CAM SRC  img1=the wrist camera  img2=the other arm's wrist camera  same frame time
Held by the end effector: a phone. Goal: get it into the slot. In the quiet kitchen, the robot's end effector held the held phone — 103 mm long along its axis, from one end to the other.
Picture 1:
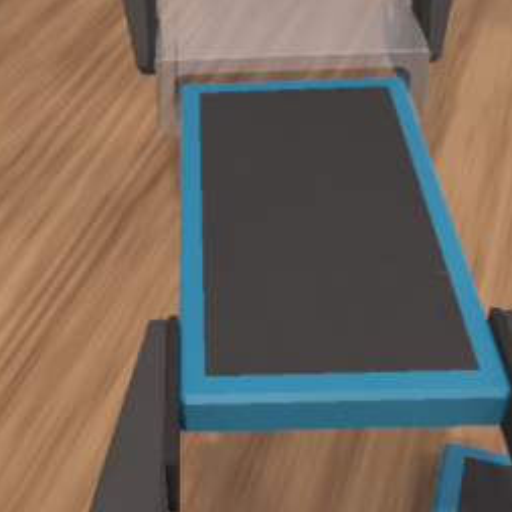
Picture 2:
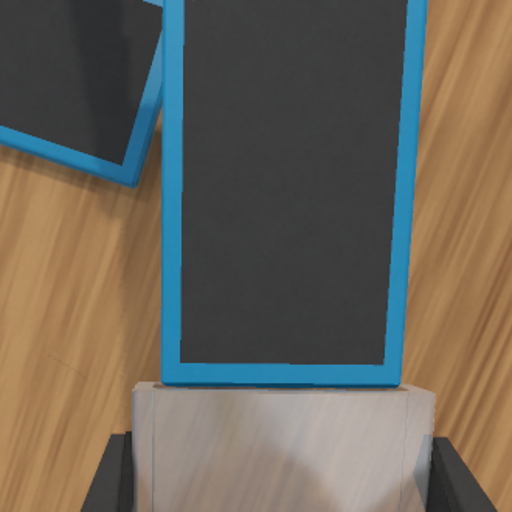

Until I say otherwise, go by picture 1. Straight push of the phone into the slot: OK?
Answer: Yes. It's lined up and straight, so slide it straight in.
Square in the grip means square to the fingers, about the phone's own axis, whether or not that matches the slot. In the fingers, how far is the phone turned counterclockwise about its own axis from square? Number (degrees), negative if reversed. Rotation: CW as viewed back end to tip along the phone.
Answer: 0
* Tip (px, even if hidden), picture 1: (290, 95)
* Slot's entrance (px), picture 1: (290, 95)
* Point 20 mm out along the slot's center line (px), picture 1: (298, 139)
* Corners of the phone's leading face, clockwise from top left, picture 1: (185, 86), (398, 79), (395, 103), (186, 111)
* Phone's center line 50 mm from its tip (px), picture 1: (311, 218)
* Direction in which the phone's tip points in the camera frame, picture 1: [0.01, -0.68, 0.73]
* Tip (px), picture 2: (278, 386)
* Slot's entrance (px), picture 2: (278, 386)
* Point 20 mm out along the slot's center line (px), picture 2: (282, 291)
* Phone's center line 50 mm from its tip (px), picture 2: (287, 136)
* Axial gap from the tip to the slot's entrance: 0.1 mm
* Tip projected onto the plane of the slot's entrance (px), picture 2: (278, 386)
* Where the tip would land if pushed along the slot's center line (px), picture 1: (290, 95)
